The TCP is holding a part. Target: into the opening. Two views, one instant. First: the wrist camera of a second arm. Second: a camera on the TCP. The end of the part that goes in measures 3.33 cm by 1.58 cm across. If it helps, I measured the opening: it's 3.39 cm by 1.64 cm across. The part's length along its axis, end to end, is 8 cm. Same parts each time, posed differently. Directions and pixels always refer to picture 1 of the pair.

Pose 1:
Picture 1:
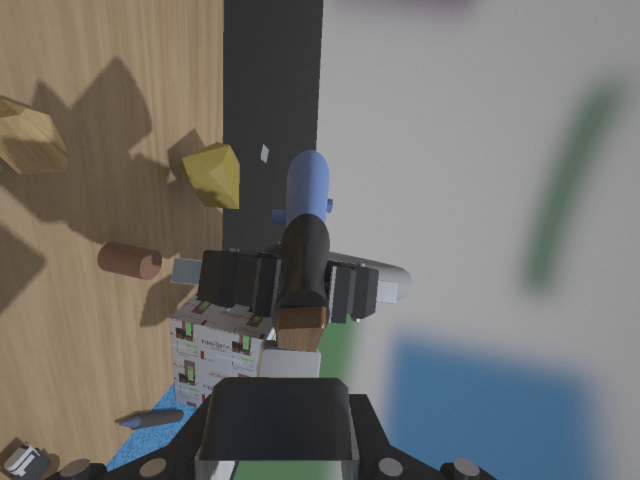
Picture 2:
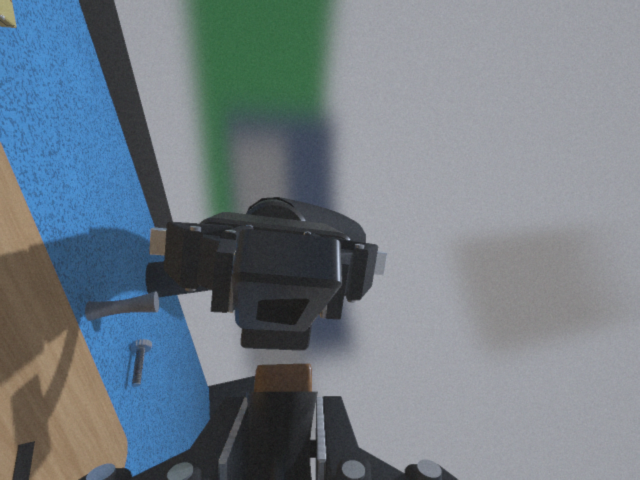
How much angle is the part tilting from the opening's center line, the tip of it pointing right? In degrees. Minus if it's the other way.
-1
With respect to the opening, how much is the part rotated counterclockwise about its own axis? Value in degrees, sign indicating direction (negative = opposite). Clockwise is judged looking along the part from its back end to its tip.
6
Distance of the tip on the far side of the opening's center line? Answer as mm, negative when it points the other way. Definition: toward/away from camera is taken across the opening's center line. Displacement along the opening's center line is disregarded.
4.0
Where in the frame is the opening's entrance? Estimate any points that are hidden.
(289, 397)
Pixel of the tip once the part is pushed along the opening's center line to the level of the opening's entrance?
(296, 399)
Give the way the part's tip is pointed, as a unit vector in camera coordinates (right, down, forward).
[-0.02, 0.83, -0.56]

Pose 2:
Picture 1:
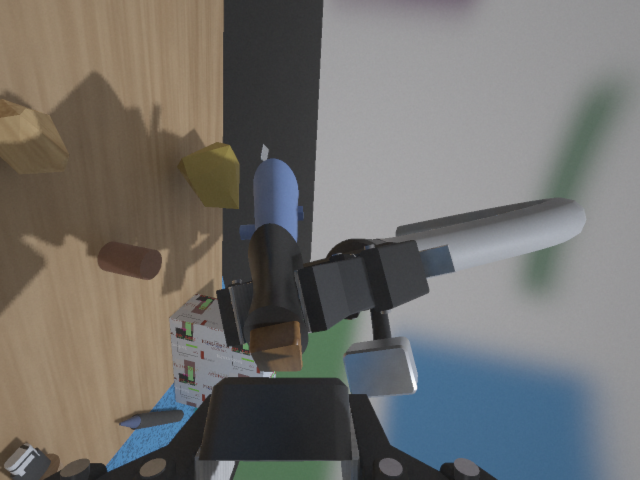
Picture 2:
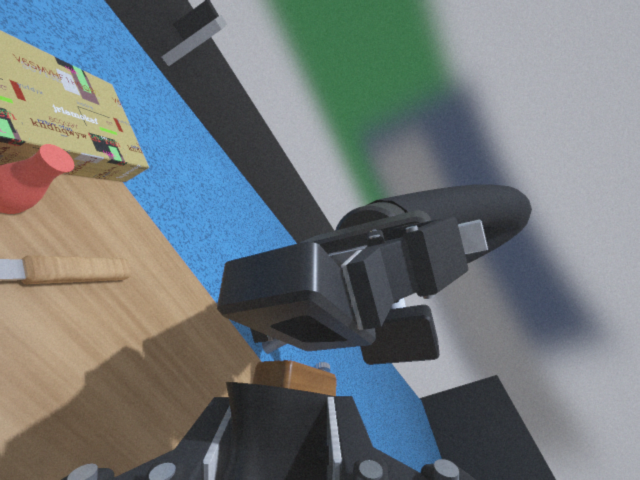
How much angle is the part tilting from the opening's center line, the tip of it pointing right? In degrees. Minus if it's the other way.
5
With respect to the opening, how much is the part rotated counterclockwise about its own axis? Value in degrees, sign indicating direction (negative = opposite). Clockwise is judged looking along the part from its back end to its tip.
1
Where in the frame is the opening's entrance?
(289, 397)
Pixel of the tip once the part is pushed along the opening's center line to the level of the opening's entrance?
(275, 397)
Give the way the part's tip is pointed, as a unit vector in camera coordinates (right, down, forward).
[0.09, 0.80, -0.59]

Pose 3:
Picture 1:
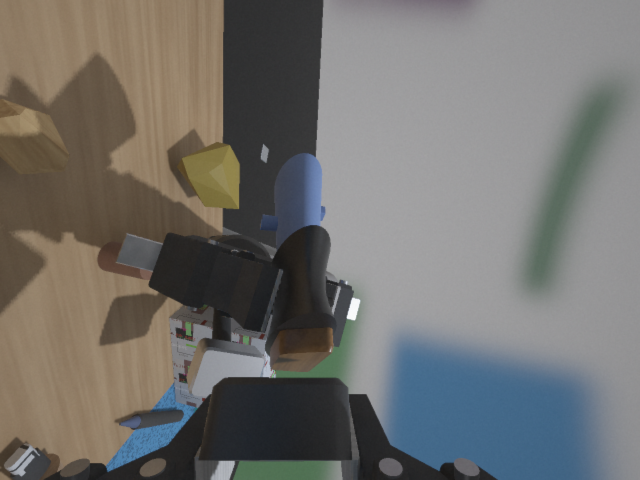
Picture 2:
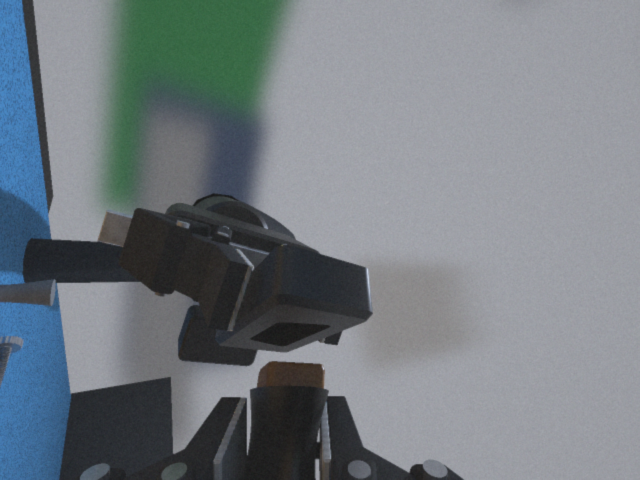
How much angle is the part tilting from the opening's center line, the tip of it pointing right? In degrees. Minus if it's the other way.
2
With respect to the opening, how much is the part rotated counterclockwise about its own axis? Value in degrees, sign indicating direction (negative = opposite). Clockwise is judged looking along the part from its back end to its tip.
15
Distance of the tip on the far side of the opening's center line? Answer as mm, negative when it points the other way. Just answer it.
-0.8
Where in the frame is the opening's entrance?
(289, 397)
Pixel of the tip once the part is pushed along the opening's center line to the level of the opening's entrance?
(295, 397)
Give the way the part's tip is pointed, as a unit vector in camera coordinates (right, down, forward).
[0.04, 0.83, -0.56]

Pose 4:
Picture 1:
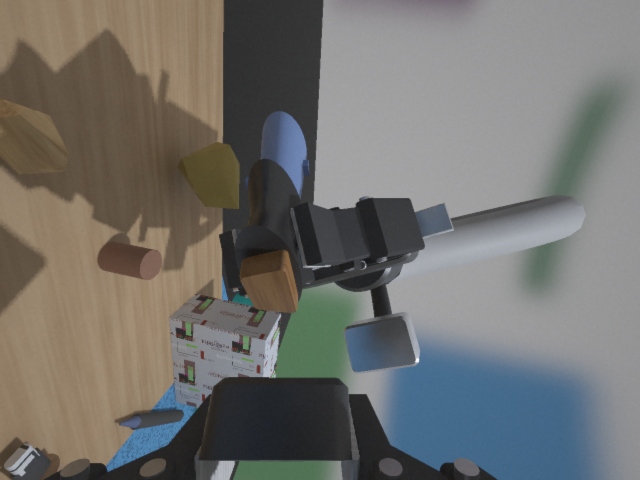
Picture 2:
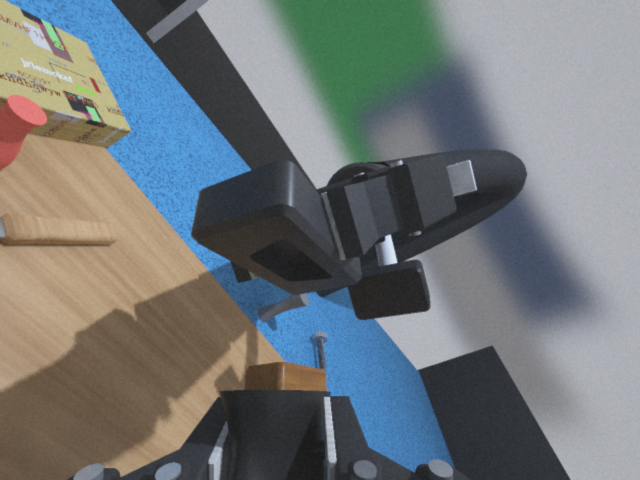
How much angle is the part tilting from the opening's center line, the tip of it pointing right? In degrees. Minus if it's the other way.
0
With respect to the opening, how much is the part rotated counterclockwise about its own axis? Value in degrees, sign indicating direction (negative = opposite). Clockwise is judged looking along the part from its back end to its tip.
-3
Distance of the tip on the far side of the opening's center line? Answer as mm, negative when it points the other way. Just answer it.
-10.4
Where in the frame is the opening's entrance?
(289, 397)
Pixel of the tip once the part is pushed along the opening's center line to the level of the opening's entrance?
(259, 390)
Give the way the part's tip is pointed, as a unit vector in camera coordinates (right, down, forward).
[0.01, 0.80, -0.60]

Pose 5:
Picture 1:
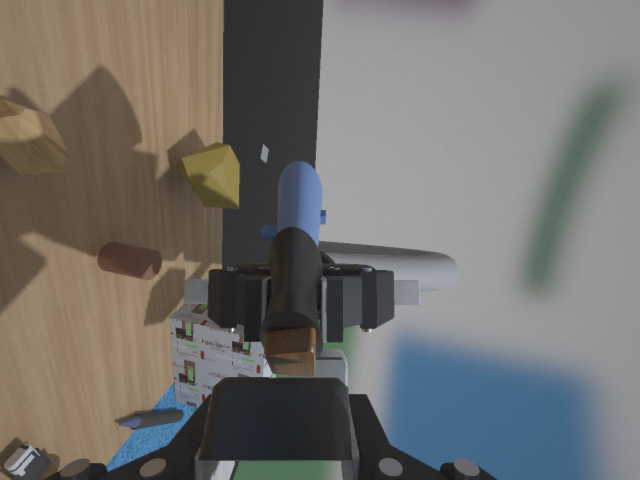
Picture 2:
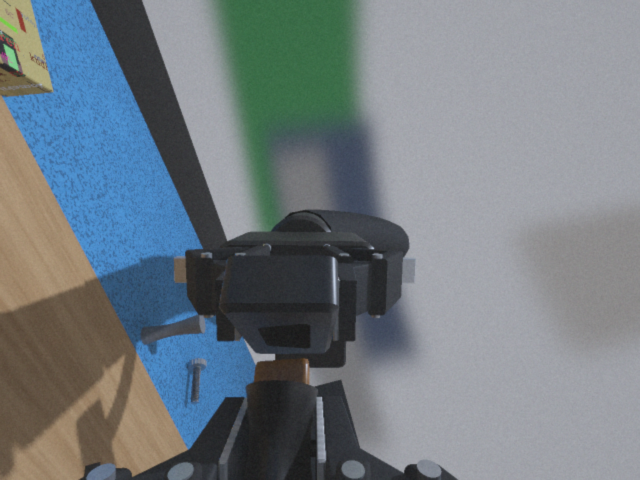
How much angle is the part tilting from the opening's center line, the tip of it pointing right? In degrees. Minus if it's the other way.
0
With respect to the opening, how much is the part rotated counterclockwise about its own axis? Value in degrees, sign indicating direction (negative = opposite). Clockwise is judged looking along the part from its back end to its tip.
0
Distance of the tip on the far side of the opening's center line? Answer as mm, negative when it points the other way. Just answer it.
0.0
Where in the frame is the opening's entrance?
(289, 397)
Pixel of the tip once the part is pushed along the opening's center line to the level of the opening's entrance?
(289, 397)
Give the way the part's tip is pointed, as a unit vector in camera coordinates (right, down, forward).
[0.00, 0.80, -0.60]
